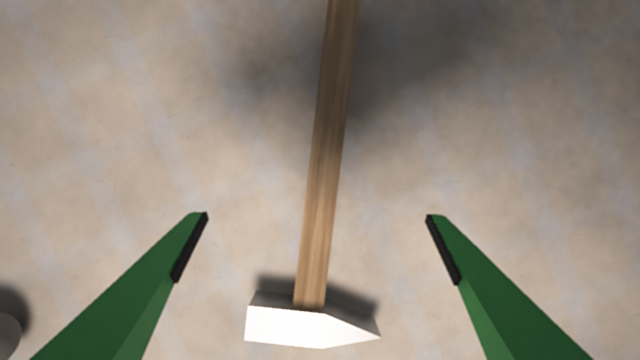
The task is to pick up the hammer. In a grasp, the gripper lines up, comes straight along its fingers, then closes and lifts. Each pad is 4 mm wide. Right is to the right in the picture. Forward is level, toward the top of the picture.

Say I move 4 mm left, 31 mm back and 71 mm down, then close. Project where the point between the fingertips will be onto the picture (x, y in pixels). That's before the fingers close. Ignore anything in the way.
(311, 244)

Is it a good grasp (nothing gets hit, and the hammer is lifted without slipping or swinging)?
Yes.

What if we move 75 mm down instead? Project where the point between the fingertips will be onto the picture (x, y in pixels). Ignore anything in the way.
(317, 194)

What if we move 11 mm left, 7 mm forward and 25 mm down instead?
(294, 191)

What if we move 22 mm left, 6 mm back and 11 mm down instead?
(266, 225)

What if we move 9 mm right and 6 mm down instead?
(338, 213)
